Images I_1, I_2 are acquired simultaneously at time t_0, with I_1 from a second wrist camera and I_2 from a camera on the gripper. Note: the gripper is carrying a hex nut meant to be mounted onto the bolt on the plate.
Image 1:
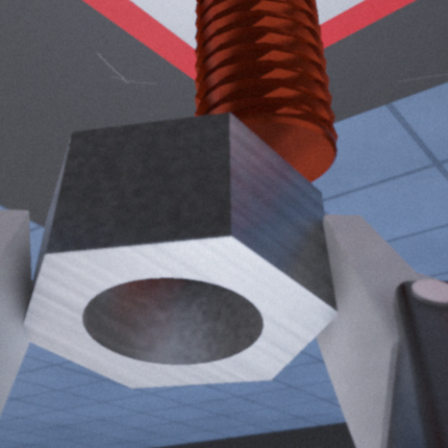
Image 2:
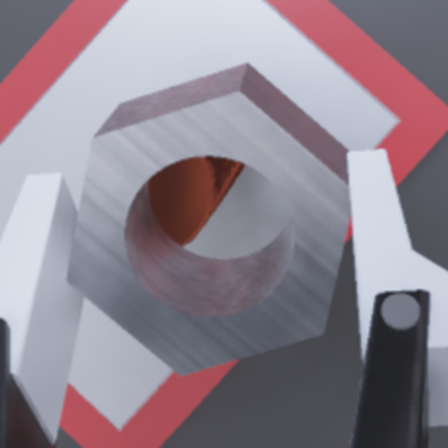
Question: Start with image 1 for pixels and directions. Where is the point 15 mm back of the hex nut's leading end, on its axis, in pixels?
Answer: (174, 290)

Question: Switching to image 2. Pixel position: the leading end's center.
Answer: (221, 189)

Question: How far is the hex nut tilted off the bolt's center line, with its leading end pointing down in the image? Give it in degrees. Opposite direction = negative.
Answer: -9

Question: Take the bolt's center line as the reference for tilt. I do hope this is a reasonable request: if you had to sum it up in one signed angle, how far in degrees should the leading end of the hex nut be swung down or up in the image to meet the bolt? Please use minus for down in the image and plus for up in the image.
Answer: -9°

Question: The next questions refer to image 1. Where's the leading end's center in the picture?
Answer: (179, 205)

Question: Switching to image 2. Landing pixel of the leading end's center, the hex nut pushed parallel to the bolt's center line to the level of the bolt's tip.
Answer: (228, 180)

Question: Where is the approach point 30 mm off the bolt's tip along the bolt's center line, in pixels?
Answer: (103, 231)

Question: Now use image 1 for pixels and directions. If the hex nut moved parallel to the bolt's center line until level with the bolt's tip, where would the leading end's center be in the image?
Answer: (180, 162)

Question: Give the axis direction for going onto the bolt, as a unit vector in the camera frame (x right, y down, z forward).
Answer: [0.00, -0.82, 0.58]

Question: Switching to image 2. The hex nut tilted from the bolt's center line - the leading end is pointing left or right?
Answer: left

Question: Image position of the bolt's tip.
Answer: (148, 191)

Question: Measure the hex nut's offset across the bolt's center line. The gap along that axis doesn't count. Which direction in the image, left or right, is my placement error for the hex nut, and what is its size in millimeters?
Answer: Right, 14.1 mm

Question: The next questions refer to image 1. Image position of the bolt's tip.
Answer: (266, 161)

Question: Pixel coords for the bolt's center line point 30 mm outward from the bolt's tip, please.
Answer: (280, 345)

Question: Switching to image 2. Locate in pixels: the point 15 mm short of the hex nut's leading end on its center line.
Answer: (212, 223)

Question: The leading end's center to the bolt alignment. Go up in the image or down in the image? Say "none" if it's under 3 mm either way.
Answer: none

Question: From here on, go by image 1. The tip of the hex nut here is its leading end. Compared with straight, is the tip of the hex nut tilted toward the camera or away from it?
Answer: The tip is tilted 9° away from the camera.

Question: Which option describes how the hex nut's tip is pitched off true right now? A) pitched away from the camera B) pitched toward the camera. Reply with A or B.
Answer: A

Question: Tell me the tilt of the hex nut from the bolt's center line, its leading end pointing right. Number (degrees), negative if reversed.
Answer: 1

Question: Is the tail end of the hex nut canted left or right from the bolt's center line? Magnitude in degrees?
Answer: 1° left
